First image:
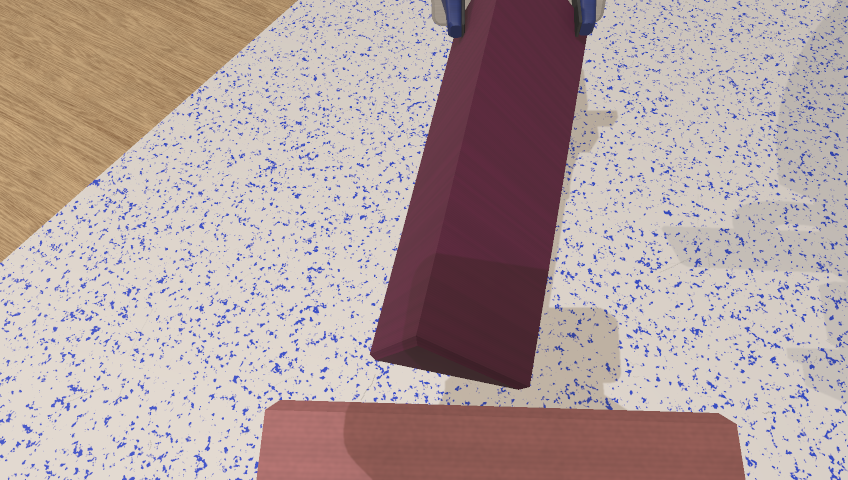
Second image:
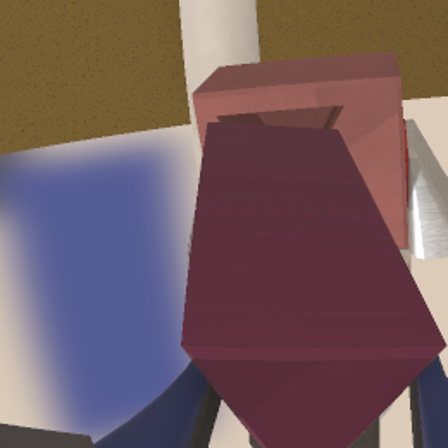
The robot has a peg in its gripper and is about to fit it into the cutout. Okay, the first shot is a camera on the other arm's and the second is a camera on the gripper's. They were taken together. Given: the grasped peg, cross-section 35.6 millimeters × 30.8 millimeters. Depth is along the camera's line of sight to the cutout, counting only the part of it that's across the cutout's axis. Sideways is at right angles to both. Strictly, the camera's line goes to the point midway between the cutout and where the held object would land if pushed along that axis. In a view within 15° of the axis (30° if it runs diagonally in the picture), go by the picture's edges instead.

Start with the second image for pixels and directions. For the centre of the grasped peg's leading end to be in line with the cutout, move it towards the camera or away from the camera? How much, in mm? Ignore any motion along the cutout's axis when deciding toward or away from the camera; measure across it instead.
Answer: Towards, 1.1 mm
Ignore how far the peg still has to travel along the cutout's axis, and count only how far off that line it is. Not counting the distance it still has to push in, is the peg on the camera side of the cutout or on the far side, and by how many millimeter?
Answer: On the far side, 1.1 mm.
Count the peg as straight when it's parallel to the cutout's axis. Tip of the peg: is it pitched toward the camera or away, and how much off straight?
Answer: Away, 5°
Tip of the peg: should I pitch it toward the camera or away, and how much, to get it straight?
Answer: Toward, 5°
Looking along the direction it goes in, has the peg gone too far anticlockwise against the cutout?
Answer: No
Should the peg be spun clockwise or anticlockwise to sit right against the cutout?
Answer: anticlockwise
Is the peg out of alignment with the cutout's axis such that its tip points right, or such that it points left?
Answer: Left
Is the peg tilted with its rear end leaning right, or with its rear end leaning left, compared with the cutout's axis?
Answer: Right
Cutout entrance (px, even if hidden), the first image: [447, 421]
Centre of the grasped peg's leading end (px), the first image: [436, 366]
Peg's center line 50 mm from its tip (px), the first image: [484, 149]
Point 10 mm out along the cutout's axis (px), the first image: [448, 368]
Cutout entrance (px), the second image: [283, 145]
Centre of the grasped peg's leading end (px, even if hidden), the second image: [270, 159]
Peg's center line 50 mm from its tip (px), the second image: [283, 247]
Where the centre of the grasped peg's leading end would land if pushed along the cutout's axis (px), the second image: [275, 146]
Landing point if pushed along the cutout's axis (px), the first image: [435, 421]
